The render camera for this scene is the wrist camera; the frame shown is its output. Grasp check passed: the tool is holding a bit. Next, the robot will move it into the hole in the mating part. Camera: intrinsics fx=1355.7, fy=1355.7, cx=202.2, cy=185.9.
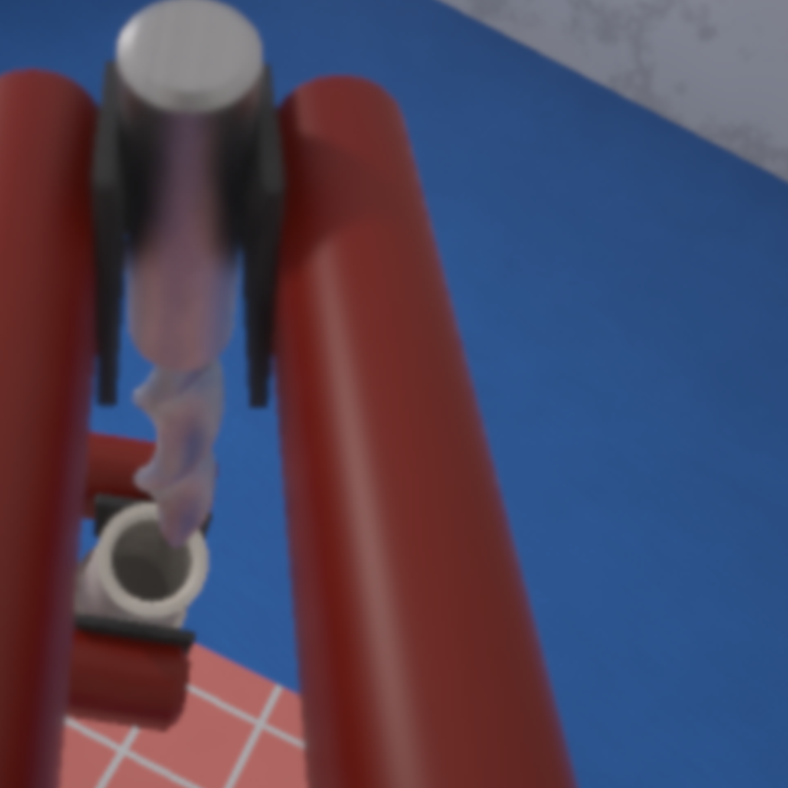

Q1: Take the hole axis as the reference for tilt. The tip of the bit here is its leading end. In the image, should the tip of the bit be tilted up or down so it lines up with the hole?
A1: up

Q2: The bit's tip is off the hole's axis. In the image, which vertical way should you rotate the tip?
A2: Up

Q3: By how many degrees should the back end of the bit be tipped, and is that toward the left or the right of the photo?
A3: 8°, toward the right.

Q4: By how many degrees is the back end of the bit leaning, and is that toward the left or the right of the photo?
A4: 8°, toward the left.

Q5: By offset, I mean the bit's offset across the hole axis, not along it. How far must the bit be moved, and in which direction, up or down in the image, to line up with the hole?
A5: 1.7 mm down
